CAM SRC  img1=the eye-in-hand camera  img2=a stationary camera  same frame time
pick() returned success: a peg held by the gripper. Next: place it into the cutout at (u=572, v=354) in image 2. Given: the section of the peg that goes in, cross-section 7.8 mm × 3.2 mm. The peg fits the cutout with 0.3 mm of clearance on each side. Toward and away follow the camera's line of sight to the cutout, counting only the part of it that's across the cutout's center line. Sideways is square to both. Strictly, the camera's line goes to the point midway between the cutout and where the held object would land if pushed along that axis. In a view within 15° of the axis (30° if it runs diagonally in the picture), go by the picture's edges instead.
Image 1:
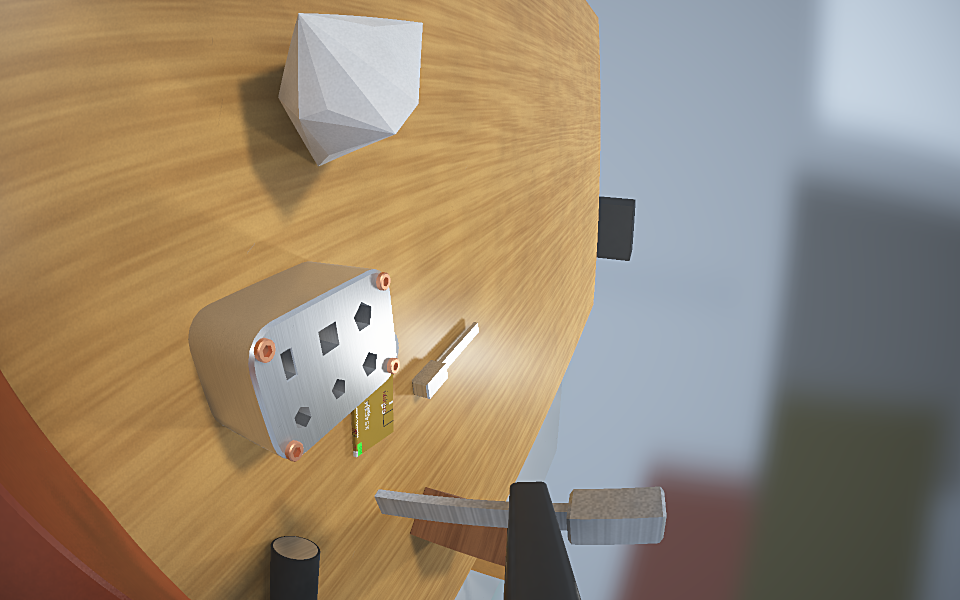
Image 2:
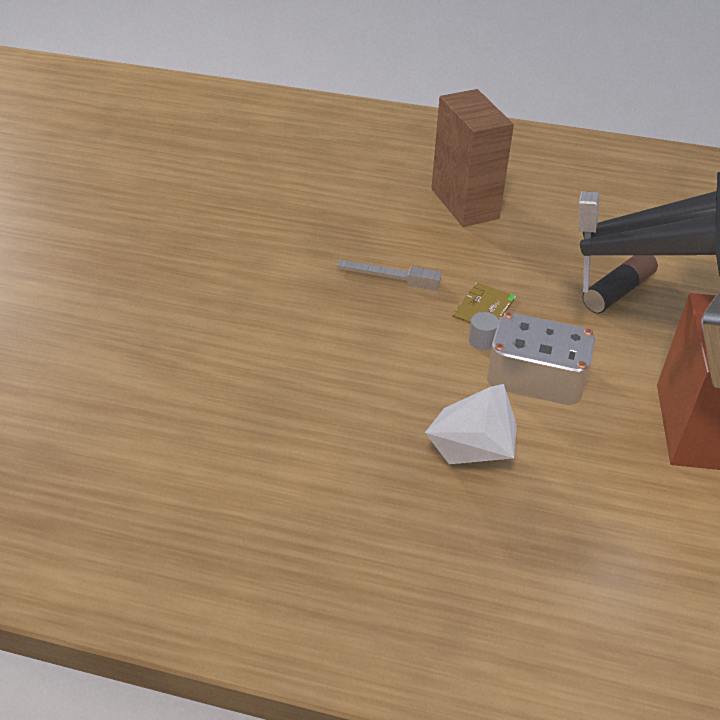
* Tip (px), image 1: (379,501)
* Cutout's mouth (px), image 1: (289,364)
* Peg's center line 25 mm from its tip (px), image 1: (456,511)
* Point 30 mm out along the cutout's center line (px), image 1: (374,391)
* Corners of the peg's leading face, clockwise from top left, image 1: (378,489), (385,506), (381,513), (373,496)
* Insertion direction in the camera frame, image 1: [-0.92, -0.12, 0.37]
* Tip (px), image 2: (586,288)
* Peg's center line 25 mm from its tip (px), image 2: (587,262)
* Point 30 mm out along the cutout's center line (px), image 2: (580,321)
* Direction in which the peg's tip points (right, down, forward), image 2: [0.17, 0.64, 0.75]
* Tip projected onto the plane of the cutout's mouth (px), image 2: (579,314)
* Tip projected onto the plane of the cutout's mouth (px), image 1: (322,476)
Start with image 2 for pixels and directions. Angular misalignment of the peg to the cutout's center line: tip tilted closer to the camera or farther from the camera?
Farther
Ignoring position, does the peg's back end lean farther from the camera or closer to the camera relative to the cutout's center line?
Closer
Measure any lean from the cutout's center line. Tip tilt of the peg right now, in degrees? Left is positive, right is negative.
-8°
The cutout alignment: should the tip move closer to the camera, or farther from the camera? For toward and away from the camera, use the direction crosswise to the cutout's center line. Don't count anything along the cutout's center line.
Closer
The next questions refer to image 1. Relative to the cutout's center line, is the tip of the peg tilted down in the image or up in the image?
Down
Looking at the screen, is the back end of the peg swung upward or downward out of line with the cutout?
upward
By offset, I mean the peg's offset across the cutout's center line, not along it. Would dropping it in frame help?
No
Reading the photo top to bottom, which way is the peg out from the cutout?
Toward the bottom
